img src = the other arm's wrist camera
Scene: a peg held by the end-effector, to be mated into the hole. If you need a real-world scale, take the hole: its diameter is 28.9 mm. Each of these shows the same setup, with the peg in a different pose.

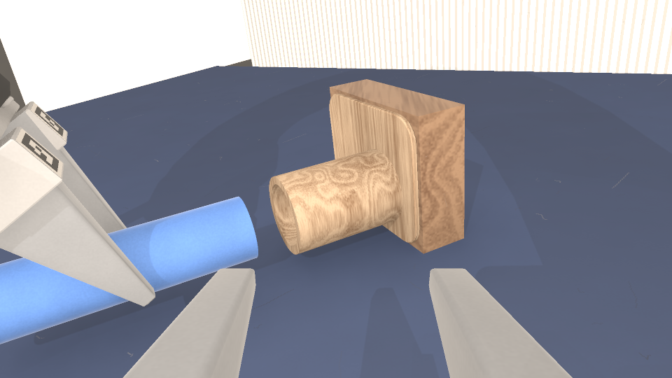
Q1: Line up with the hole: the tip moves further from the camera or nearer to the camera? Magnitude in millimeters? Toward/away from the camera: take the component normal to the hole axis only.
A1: 0.0 mm

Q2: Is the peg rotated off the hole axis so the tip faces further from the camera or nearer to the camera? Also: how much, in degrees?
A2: 0°

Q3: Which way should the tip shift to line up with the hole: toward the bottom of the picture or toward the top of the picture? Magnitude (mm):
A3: 0.0 mm

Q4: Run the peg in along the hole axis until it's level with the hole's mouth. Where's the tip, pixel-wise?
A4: [283, 215]

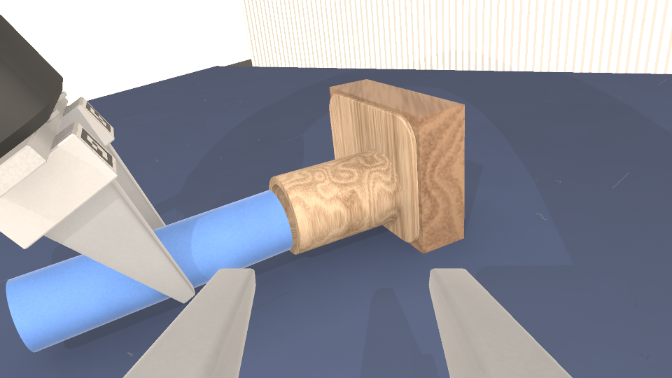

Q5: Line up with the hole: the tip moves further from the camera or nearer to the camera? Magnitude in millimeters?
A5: 2.0 mm further

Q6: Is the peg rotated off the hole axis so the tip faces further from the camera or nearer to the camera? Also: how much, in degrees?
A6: 1° further

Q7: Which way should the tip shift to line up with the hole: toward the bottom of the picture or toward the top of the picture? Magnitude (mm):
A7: 1.1 mm up

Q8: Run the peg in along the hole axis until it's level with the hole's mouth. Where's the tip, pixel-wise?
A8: [285, 217]

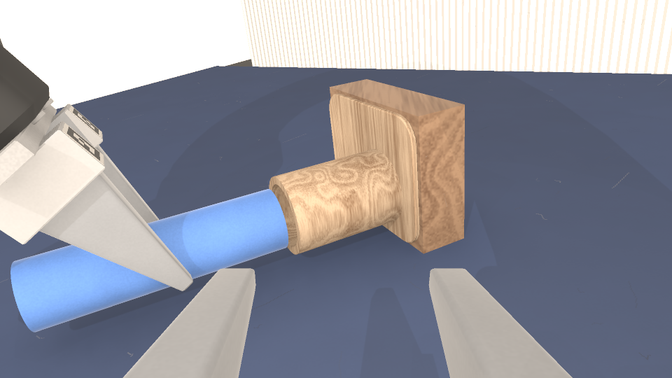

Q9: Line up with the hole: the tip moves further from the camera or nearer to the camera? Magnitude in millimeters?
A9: 3.8 mm nearer

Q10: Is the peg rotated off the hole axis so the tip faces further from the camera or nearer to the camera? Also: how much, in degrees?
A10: 0°

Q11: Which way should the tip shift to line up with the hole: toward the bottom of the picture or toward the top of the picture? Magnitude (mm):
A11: 0.2 mm up

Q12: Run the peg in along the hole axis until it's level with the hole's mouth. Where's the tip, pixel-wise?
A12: [282, 216]

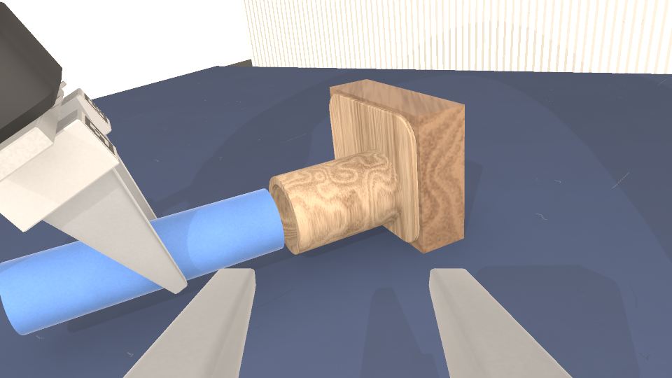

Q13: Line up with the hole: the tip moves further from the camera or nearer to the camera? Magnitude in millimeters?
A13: 0.2 mm further

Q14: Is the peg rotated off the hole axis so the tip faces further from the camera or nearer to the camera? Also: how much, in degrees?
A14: 0°

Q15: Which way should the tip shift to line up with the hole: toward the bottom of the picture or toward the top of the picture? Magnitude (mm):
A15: 0.3 mm down

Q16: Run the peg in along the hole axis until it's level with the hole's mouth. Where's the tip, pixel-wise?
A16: [283, 215]

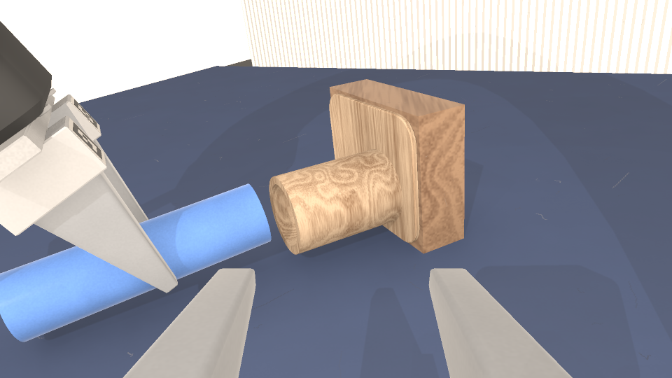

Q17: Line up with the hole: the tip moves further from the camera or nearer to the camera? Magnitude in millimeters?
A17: 4.9 mm nearer

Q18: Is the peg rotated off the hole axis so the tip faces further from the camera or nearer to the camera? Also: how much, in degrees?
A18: 3° nearer

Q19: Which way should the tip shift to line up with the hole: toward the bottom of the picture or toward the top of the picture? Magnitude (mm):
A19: 4.5 mm down

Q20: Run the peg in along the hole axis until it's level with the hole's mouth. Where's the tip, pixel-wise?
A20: [278, 206]

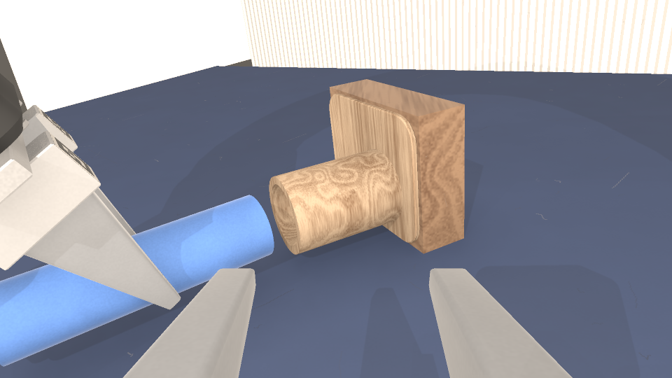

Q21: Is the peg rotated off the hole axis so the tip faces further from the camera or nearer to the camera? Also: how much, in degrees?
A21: 7° further

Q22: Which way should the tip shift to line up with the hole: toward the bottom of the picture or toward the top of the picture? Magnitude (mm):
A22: 0.6 mm up

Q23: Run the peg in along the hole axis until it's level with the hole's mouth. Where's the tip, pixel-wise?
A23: [284, 217]

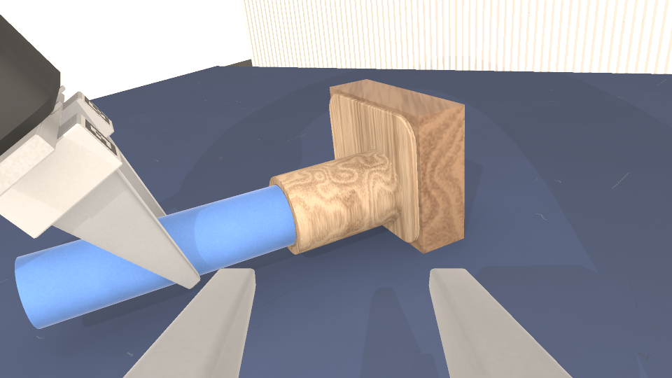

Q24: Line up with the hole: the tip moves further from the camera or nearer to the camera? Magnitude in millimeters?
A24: 0.2 mm further

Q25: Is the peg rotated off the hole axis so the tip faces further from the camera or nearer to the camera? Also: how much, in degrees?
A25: 0°

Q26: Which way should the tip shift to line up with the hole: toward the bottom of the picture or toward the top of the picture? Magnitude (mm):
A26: 0.5 mm down

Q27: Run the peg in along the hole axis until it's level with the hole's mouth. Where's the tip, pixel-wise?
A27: [283, 214]

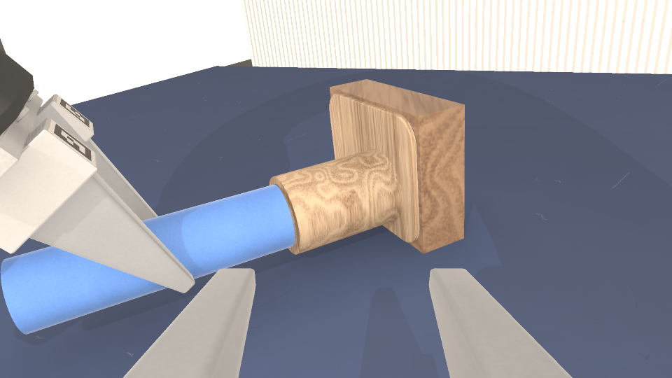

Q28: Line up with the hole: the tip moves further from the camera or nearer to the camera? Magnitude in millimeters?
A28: 7.7 mm further

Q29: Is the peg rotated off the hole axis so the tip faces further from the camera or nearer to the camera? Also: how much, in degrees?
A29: 1° nearer

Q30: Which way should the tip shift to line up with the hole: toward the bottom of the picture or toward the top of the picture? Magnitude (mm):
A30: 0.2 mm down

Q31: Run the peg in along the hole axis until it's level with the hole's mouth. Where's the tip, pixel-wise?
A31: [288, 213]
